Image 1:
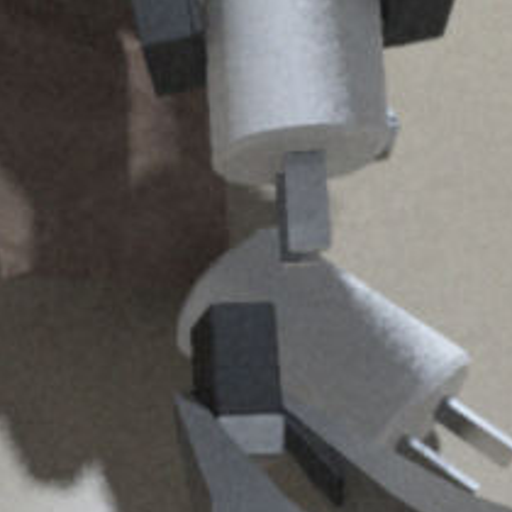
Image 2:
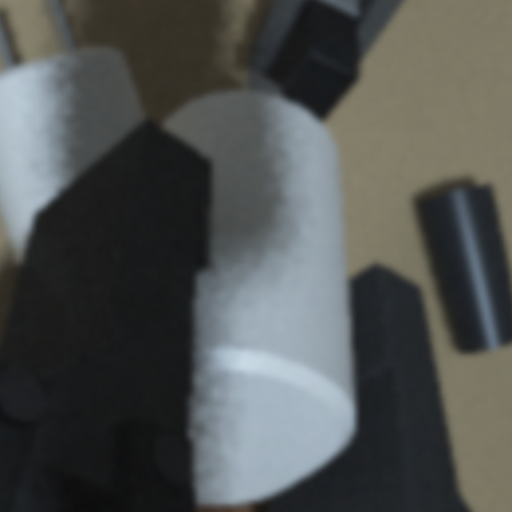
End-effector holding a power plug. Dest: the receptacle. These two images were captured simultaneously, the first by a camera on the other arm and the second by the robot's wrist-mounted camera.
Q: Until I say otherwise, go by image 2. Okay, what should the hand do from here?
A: Tilt the power plug's rear end 2° to the left and 4° away from the viewer, pivoting on its tip. Twist it 8° anticlockwise, as seen from its rear end. Shift the power plug 11.4 mm to the right and 5.5 mm away from the viewer. Then guide it straight in.
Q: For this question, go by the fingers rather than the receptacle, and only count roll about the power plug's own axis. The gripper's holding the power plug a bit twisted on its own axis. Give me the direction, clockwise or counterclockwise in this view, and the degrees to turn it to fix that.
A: Clockwise, 6°
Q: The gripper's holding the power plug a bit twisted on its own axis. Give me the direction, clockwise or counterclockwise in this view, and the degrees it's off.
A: Counterclockwise, 6°
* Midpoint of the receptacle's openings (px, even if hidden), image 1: (230, 315)
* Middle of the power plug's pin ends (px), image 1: (304, 258)
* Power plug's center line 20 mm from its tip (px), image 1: (297, 137)
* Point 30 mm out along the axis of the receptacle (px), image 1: (217, 137)
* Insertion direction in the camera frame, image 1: [0.03, 0.98, -0.18]
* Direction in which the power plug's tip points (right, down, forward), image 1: [0.04, 0.99, -0.10]
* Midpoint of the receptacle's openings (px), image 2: (308, 100)
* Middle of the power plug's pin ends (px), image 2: (238, 105)
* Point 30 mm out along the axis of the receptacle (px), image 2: (302, 234)
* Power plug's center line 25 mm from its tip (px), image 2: (231, 214)
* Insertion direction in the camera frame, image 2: [0.08, -0.61, 0.79]
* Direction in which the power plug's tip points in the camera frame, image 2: [0.04, -0.55, 0.83]
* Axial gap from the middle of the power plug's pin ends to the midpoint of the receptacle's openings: 8.9 mm
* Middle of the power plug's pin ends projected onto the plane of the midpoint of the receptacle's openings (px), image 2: (242, 70)
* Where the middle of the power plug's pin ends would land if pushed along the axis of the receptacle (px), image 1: (309, 312)
